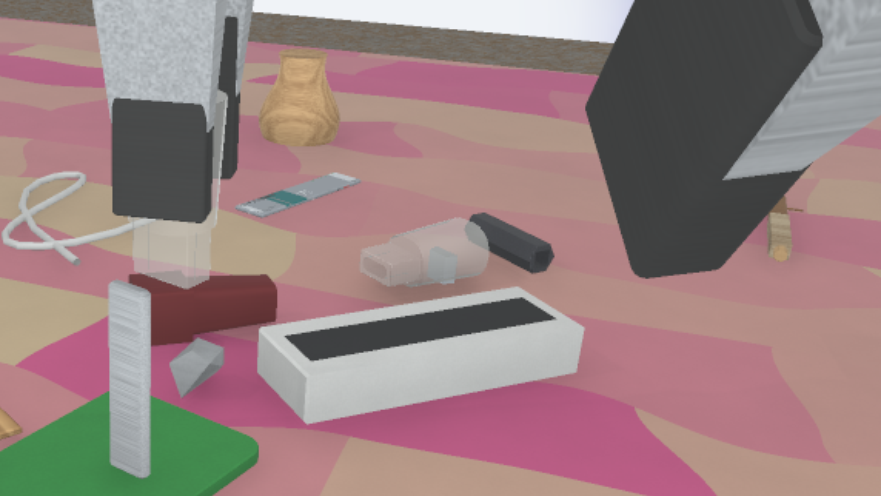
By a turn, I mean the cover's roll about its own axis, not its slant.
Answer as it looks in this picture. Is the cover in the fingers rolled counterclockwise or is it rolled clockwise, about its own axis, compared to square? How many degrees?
Clockwise, 27 degrees
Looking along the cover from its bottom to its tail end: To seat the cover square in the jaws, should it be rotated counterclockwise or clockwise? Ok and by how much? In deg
Clockwise, 27 degrees
